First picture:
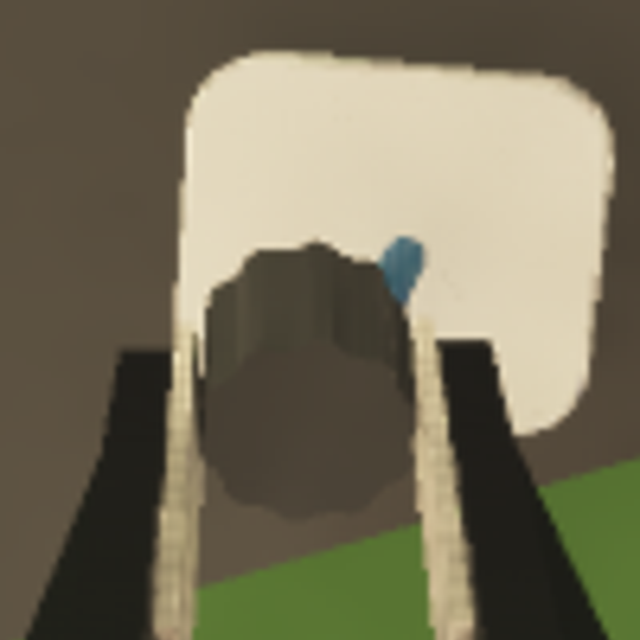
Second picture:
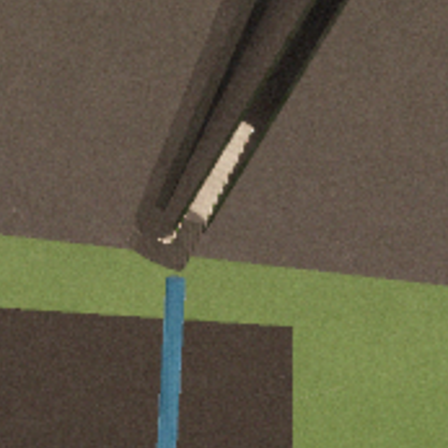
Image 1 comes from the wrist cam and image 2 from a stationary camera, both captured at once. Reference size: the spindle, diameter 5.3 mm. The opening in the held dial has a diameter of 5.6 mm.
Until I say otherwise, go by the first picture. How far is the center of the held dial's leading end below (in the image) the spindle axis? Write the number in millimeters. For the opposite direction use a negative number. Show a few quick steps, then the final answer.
Leading end at (305, 330), spindle at (336, 380)
Gap along the axis ≈ 5.7 mm
Pushed straight on, it lands at (315, 316)
Its miss has a component of 63.3 px up in the image
Scale that way ≈ 11.31 px/mm
Offset = 63.3 / 11.31 = 5.6 mm
Answer: -5.6

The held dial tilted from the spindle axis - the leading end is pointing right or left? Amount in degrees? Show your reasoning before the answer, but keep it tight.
Leading end at (305, 330)
10 mm back along its center line: (307, 400)
If it were straight, that would be at (286, 357)
The difference has a component of 19.2 px right
At about 12.7 px/mm, that's 19.2 / 12.7 = 1.5 mm
Its back end leans asin(1.5 / 10) = 9° that way, so its leading end points left
Answer: left, 9 degrees

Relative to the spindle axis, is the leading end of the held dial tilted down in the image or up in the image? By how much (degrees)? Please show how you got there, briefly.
Leading end at (305, 330)
10 mm back along its center line: (307, 400)
If it were straight, that would be at (286, 357)
The difference has a component of 45.5 px down in the image
At about 12.48 px/mm, that's 45.5 / 12.48 = 3.6 mm
Its back end leans asin(3.6 / 10) = 21° that way, so its leading end points up in the image
Answer: up, 21 degrees

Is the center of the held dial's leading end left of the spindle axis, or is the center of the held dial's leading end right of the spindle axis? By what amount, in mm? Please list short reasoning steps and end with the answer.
Leading end at (305, 330), spindle at (336, 380)
Gap along the axis ≈ 5.7 mm
Pushed straight on, it lands at (315, 316)
Its miss has a component of 21.9 px left
Scale that way ≈ 11.48 px/mm
Offset = 21.9 / 11.48 = 1.9 mm
Answer: left, 1.9 mm
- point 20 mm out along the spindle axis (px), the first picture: (302, 442)
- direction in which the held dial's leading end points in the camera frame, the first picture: [-0.02, -0.57, 0.82]
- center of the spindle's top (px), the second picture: (175, 278)
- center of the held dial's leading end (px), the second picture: (154, 256)
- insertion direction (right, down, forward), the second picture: [-0.02, 0.97, 0.24]
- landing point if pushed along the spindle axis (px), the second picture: (153, 276)
